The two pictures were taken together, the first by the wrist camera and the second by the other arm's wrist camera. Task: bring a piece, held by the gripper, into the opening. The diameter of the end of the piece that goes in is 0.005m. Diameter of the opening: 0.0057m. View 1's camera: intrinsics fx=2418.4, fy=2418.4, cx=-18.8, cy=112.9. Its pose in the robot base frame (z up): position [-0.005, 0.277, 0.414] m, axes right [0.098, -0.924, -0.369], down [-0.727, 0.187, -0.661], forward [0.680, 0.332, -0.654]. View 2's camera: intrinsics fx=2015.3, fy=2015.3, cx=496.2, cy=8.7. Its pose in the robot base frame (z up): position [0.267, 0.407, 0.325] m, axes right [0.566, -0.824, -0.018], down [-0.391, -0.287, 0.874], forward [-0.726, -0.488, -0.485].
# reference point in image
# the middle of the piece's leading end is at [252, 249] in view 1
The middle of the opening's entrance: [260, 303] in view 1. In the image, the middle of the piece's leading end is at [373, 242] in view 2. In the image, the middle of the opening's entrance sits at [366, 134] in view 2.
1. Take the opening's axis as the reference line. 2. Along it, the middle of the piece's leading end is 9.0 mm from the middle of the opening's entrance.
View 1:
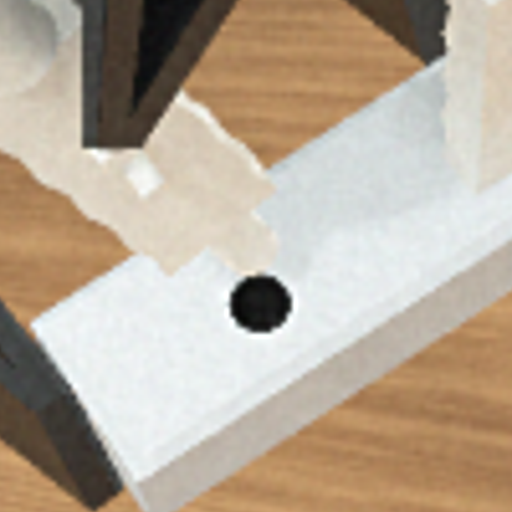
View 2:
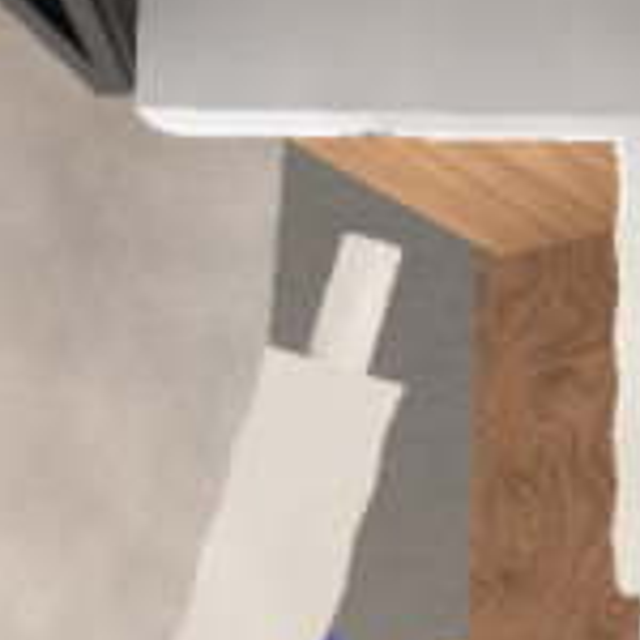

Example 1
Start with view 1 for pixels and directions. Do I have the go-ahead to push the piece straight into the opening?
No. Swing the piece's rear end 17° right, pivoting on its tip. Shift the piece 2 mm closer to the camera. Then guide it straight in.
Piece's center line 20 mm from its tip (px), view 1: [164, 175]
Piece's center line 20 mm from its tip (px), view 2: [301, 477]
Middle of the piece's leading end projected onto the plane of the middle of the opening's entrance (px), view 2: [375, 133]
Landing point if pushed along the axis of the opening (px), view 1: [258, 285]

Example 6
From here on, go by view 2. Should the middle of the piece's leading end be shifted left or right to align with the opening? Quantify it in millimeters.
1 mm left

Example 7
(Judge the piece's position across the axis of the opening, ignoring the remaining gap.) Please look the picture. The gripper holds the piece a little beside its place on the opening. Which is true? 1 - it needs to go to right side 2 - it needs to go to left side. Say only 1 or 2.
2
